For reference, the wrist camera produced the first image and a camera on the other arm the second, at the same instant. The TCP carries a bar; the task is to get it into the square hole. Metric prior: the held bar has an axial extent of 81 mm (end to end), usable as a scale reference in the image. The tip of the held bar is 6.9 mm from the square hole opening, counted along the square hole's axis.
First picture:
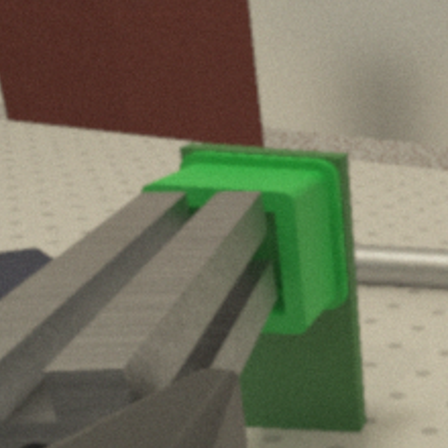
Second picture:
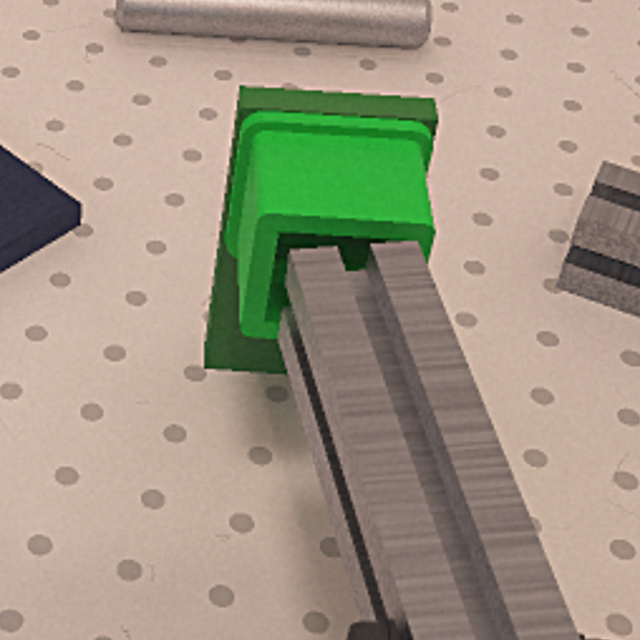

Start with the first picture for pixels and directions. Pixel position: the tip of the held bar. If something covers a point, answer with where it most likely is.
(211, 247)

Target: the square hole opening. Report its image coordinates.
(226, 262)

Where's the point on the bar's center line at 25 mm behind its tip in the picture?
(177, 290)

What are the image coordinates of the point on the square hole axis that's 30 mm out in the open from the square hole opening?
(154, 313)

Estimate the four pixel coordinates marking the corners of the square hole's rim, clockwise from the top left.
(162, 204), (275, 211), (286, 316), (179, 309)

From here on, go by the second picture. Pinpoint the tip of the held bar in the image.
(346, 291)

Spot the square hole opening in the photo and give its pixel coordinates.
(334, 282)

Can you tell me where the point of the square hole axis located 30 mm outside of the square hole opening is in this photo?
(348, 422)

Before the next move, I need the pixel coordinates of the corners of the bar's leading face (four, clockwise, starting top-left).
(289, 249), (417, 240), (399, 330), (277, 339)

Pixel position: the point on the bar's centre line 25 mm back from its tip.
(387, 411)

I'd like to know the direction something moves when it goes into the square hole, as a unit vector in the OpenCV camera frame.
[0.08, -0.64, 0.76]

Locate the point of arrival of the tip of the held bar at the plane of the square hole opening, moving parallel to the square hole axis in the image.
(342, 261)

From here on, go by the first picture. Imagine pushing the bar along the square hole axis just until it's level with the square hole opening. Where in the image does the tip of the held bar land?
(226, 237)

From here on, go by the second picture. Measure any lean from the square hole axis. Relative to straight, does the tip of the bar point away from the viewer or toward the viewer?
toward

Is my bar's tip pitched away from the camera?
No.

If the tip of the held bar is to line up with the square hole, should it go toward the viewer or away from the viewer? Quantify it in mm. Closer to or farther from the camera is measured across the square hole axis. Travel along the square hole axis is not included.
4.6 mm away

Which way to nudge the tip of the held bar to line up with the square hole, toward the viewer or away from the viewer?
Away

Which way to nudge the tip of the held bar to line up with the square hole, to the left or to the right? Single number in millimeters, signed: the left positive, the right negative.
1.6

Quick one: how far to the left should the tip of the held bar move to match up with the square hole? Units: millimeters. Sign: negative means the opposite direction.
1.6

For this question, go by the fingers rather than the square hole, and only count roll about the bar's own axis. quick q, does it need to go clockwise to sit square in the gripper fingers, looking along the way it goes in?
yes

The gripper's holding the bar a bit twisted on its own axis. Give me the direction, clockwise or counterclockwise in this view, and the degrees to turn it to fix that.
Clockwise, 2°

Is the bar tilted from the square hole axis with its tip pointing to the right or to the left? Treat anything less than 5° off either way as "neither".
Left

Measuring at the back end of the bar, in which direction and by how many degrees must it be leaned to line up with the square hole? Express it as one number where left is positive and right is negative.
+9°

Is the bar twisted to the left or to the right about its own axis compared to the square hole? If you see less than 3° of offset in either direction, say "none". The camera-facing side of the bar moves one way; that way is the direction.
none

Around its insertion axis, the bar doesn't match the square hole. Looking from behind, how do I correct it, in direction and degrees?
Clockwise by 2°
